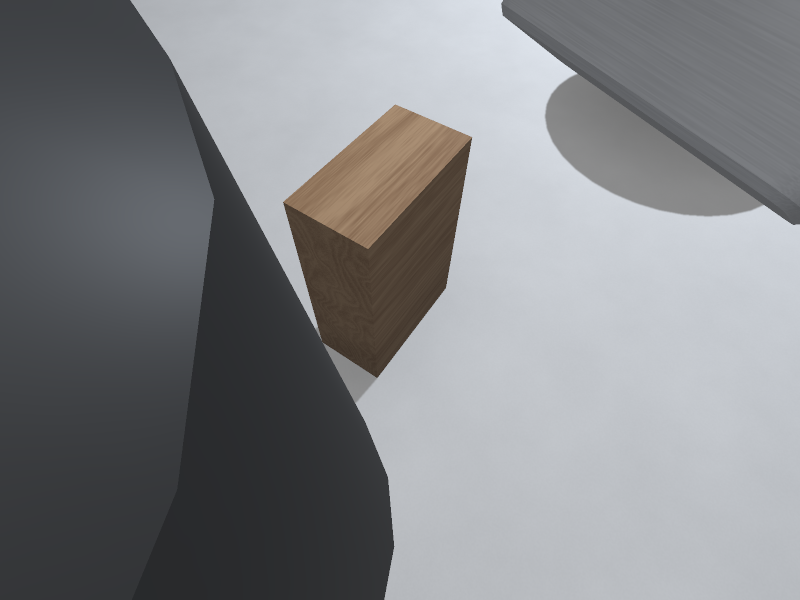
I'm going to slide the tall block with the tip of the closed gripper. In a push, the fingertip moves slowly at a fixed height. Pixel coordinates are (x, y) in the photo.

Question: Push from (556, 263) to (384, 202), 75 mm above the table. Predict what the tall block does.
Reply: It starts to tip over.
